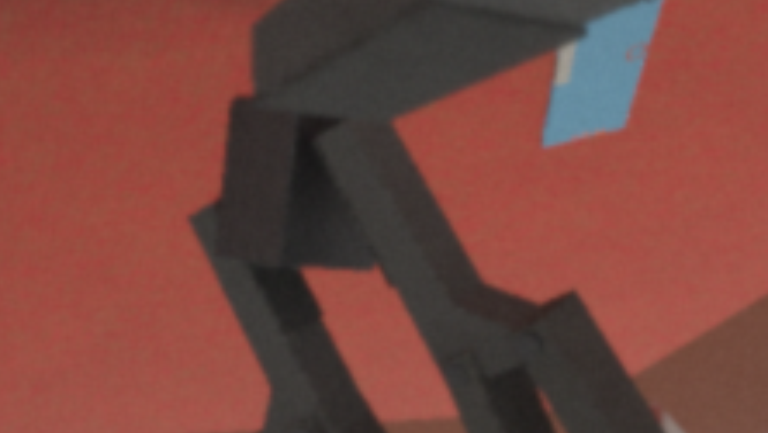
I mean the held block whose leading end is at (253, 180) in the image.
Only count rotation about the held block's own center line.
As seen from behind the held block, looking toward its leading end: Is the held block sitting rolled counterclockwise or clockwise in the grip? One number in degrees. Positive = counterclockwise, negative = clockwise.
29
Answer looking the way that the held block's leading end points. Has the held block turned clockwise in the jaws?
no
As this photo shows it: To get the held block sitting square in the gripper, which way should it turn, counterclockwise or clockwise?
counterclockwise
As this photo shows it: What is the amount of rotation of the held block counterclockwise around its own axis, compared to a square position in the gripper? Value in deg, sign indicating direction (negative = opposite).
-29
